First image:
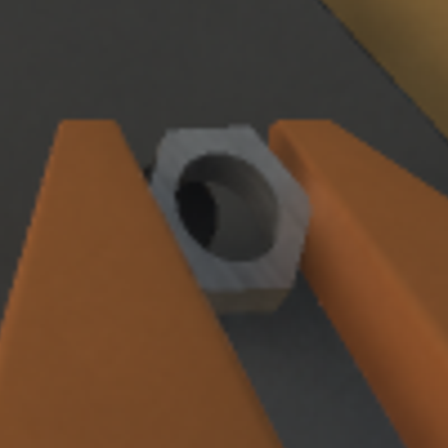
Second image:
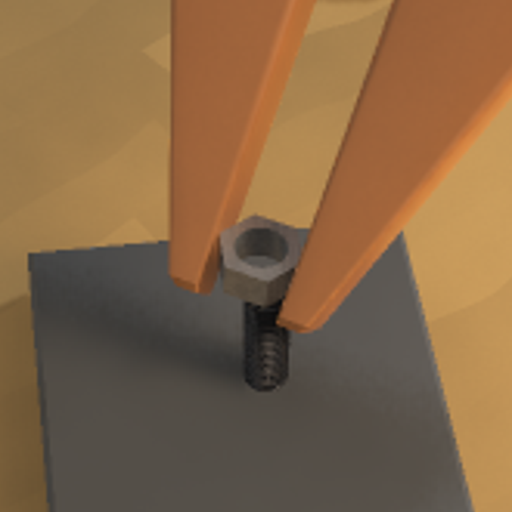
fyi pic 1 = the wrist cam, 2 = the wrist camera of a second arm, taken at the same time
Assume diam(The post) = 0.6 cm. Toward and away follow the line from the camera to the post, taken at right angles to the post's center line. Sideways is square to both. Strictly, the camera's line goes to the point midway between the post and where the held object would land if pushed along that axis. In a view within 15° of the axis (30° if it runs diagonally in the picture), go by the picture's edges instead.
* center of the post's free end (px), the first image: (174, 206)
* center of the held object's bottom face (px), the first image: (211, 233)
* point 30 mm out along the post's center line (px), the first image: (292, 1)
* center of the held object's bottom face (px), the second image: (259, 275)
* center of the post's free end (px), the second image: (267, 292)
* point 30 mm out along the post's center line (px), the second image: (272, 112)
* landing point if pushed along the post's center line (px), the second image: (258, 277)
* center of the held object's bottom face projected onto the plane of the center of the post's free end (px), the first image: (210, 235)
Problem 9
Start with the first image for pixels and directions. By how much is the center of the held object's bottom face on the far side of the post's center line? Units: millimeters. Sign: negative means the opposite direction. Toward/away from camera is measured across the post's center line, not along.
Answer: -0.1
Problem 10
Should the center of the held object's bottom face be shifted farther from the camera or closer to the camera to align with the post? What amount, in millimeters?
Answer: 0.1 mm farther
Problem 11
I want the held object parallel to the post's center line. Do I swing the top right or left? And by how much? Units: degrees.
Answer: 0°
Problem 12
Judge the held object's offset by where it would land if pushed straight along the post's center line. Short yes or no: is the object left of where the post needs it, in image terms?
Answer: No
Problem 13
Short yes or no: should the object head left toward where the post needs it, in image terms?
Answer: Yes
